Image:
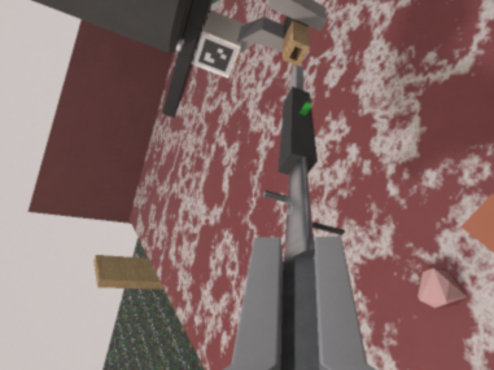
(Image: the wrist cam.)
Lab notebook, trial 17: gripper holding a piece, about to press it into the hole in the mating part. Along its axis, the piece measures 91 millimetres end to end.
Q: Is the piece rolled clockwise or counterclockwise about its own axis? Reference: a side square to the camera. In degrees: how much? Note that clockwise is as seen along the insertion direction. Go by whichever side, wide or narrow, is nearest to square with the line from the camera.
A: 26° clockwise
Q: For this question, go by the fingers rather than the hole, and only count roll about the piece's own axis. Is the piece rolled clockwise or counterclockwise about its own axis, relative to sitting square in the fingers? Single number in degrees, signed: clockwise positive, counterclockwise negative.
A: 27
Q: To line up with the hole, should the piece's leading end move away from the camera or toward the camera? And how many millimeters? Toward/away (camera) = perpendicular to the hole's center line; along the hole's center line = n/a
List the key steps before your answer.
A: Tip at [296, 71], hole at [296, 53]
Gap along the axis ≈ 18.6 mm
Pushed straight in, it lands at [296, 41]
Its miss has a component of 12.3 px toward the camera
Scale that way ≈ 2.4 px/mm
Offset = 12.3 / 2.4 = 5.1 mm
Answer: 5.1 mm away
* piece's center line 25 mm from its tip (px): [297, 123]
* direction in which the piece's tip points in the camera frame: [0.01, -0.73, 0.69]
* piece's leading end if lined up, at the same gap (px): [296, 83]
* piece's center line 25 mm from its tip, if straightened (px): [297, 123]
